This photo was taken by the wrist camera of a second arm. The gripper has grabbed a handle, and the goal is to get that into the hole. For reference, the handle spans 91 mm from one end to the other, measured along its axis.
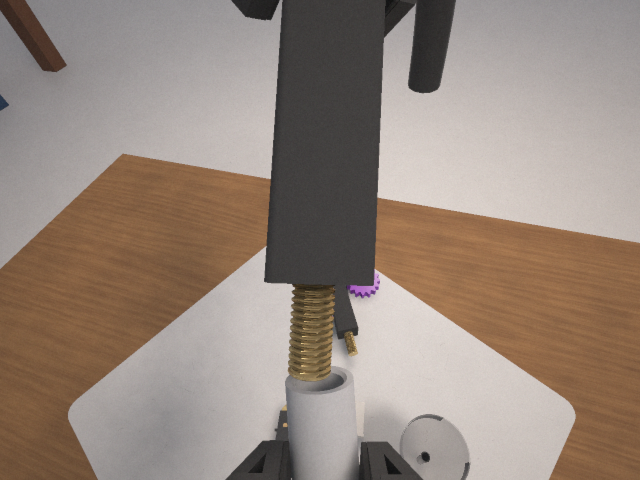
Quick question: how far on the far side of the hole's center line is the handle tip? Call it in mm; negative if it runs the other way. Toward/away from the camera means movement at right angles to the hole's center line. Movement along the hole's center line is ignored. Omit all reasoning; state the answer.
-0.2
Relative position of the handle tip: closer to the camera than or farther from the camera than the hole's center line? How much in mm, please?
Closer, 0.2 mm
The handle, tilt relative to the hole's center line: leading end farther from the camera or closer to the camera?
Farther
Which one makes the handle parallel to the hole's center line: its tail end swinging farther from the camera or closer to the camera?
Farther
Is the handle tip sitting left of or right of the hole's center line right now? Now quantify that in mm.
Left, 2.2 mm
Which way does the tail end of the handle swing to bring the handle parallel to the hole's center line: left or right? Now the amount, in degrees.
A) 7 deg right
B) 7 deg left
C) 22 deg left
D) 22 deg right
B
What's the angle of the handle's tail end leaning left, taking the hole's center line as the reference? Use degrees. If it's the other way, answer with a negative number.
-7
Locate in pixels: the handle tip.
(309, 372)
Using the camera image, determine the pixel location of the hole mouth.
(319, 378)
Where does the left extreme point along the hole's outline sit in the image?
(294, 380)
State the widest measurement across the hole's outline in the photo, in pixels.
49 px
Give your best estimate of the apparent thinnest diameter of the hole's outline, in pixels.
21 px
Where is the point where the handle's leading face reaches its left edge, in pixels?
(287, 371)
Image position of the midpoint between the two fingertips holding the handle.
(333, 10)
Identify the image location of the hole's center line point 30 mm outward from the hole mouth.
(310, 245)
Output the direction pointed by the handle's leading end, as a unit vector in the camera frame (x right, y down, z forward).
[-0.05, 1.00, 0.05]
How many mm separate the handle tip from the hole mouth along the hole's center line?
1.7 mm
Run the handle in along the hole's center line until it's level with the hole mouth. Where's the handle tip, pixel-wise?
(309, 379)
